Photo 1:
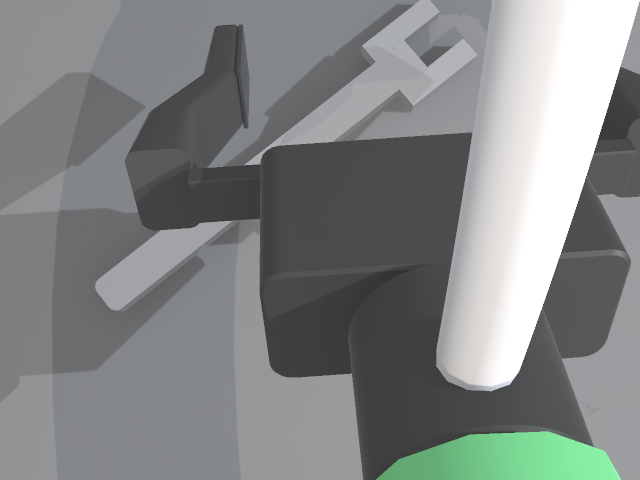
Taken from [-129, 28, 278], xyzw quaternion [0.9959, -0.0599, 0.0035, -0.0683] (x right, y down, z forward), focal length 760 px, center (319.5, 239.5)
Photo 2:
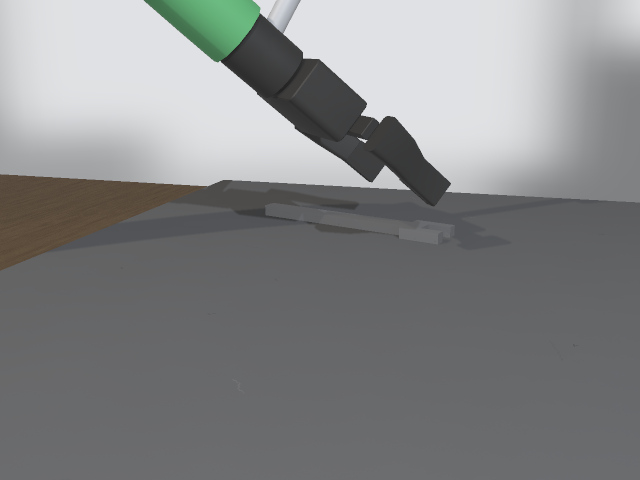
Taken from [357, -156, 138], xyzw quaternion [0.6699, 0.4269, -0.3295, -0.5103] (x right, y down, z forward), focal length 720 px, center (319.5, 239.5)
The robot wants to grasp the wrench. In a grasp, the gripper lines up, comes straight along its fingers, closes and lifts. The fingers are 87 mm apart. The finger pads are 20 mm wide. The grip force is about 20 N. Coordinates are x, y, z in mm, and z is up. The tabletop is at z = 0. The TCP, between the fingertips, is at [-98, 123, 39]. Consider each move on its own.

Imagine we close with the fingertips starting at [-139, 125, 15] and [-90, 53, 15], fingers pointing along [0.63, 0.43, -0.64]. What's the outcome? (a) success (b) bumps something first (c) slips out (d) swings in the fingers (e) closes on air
c

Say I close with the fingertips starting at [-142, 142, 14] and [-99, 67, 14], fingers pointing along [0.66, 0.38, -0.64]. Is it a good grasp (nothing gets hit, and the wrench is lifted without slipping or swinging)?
Yes.

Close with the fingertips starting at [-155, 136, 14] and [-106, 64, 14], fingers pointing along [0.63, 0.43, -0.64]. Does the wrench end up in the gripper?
Yes.

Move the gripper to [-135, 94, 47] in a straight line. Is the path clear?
Yes.

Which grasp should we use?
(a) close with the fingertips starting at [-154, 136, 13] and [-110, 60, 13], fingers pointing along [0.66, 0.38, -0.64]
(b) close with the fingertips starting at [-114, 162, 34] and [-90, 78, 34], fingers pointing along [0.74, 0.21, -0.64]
(a)

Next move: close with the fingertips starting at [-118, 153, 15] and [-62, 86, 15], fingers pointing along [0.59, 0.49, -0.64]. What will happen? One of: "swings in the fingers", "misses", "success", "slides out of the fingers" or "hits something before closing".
slides out of the fingers
